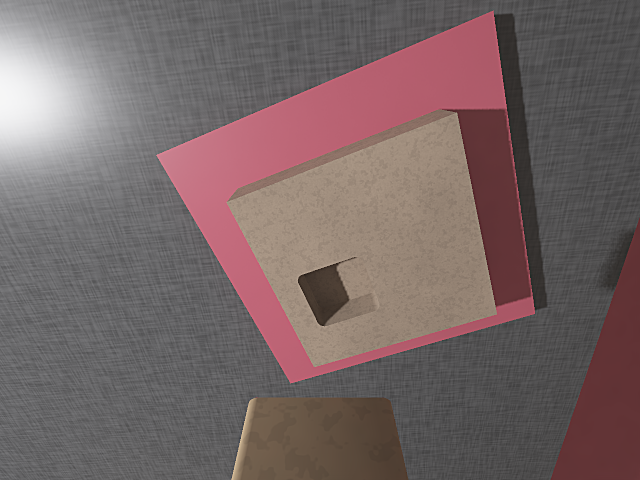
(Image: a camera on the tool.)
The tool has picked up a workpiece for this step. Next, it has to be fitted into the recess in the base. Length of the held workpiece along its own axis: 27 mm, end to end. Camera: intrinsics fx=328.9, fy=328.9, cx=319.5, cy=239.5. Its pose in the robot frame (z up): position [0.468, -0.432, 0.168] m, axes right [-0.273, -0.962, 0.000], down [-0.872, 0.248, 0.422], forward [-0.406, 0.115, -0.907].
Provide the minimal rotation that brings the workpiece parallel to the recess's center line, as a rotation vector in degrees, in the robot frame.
[0, 0, 0]
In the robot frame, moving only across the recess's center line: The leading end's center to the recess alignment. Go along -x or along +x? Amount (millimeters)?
-x, 21 mm
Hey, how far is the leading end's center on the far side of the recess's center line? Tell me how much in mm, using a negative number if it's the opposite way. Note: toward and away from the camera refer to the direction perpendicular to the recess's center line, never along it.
-20
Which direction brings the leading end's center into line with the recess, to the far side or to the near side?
far side
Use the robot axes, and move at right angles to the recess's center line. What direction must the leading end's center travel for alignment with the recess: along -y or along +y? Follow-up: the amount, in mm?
-y, 4 mm
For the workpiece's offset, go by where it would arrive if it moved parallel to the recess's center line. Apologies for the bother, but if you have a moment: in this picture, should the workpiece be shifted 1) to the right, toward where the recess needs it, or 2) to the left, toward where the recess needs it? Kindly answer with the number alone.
1
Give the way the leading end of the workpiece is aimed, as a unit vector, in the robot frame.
[0.00, 0.00, -1.00]
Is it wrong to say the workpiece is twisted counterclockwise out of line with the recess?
Yes
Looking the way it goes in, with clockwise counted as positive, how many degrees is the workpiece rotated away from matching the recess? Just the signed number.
+21
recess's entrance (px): (339, 293)
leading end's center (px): (319, 442)
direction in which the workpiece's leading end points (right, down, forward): [0.00, -0.42, 0.91]
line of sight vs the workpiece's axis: 57°
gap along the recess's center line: 89 mm
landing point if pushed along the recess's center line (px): (319, 259)
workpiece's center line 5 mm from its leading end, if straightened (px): (319, 465)
